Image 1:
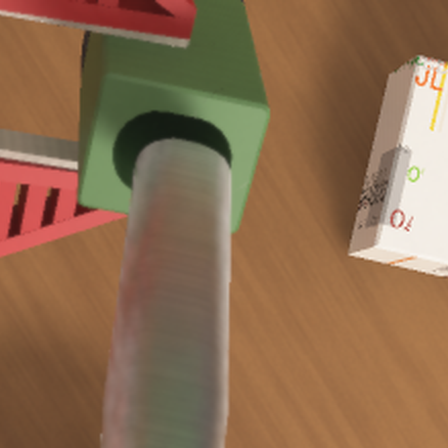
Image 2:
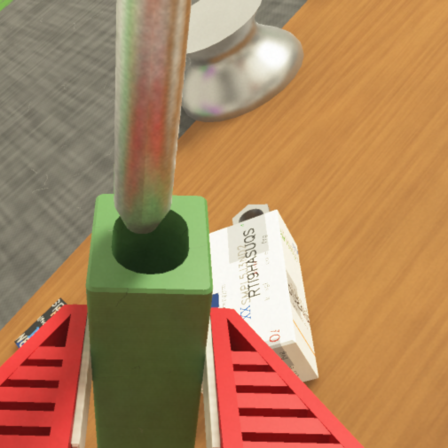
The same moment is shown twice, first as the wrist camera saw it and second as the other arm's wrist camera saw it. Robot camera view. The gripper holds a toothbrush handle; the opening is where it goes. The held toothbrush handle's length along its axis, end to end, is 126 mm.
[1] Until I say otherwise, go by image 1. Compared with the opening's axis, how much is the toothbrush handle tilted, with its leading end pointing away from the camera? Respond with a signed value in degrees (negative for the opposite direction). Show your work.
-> If it were straight, the toothbrush handle would be seen about 22° from end-on
It's seen about 23° from end-on
Its back end leans 23 - 22 = 1° away from the camera, so its leading end points toward the camera
Answer: -1
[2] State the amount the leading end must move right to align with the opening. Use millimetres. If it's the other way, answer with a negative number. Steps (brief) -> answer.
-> Leading end at (183, 159), opening at (172, 157)
Gap along the axis ≈ 2.8 mm
Pushed straight in, it lands at (182, 149)
Its miss has a component of 11.4 px right
Scale that way ≈ 9.42 px/mm
Offset = 11.4 / 9.42 = 1.2 mm
Answer: -1.2
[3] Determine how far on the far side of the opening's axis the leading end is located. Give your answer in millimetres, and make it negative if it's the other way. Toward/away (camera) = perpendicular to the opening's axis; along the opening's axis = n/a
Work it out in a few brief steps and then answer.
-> Image 1: leading end at (183, 159), opening at (172, 157)
Image 2: leading end at (141, 216), opening at (150, 238)
Let g be the gap along the axis, d the offset away from image 1's camera, and s the offset to the right in image 1
s ≈ 1.2 mm
In image 1 it looks 0.3 mm out along the axis: 0.38 g + 0.93 d - 0.01 s = 0.3
In image 2 it looks 2.6 mm out along the axis: 0.74 g + 0.22 d + 0.63 s = 2.6
Solving: g = 2.7 mm, d = -0.8 mm
Answer: -0.8
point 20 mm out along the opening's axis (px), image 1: (179, 238)
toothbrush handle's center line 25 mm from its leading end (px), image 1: (175, 269)
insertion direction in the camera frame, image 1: [0.00, -0.60, 0.80]
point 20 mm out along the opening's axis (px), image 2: (153, 97)
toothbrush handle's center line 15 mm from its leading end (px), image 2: (147, 116)
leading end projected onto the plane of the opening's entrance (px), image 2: (141, 233)
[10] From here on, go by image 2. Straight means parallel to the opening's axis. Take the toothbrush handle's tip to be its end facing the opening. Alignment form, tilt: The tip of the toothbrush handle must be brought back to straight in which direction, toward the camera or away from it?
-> The tip must be brought back 4° toward the camera.
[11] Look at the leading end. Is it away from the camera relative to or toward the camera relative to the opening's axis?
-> away
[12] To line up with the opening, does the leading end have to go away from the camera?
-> no
